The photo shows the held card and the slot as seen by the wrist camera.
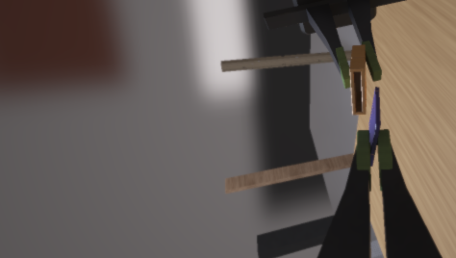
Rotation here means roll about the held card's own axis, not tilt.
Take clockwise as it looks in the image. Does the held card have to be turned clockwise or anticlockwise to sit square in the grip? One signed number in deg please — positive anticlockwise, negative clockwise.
+10
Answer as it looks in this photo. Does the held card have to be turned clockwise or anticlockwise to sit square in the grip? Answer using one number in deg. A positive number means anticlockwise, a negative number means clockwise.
+10
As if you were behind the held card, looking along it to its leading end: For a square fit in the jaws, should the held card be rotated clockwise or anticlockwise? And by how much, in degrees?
10° anticlockwise
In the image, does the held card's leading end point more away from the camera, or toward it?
away
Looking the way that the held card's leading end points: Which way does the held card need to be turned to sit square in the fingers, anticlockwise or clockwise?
anticlockwise
